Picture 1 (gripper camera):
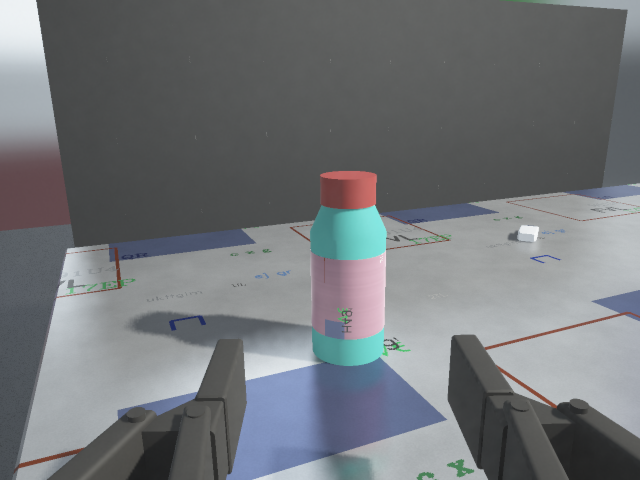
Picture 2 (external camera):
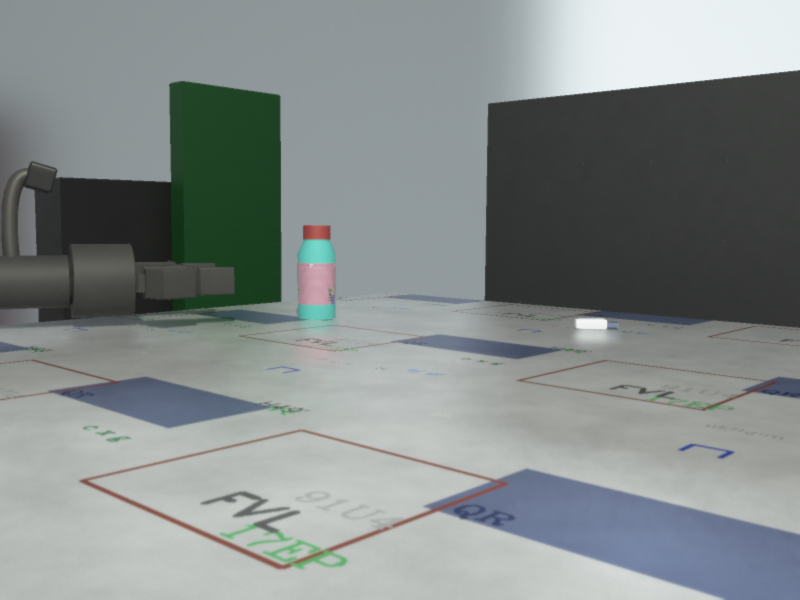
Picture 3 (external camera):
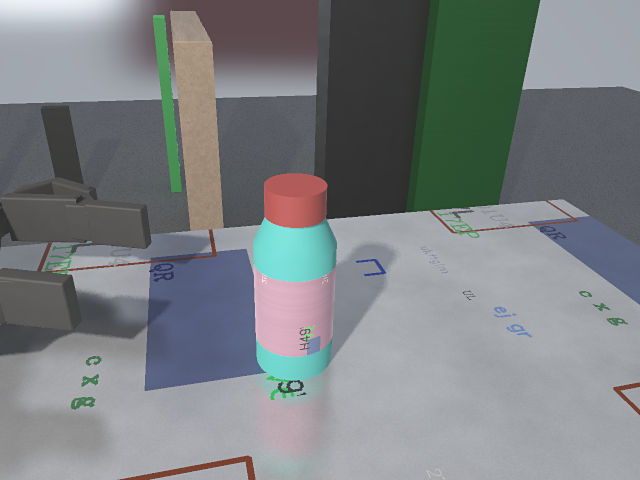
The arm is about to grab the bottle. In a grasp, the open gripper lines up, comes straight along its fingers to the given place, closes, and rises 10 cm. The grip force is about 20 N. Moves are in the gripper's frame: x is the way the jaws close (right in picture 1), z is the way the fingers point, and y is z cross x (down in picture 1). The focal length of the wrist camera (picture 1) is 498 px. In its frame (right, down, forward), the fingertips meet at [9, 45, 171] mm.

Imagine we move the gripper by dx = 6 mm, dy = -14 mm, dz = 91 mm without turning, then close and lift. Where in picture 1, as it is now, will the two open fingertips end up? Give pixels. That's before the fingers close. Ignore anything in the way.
[278, 253] and [415, 251]

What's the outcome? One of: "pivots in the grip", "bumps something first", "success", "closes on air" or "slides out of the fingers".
success
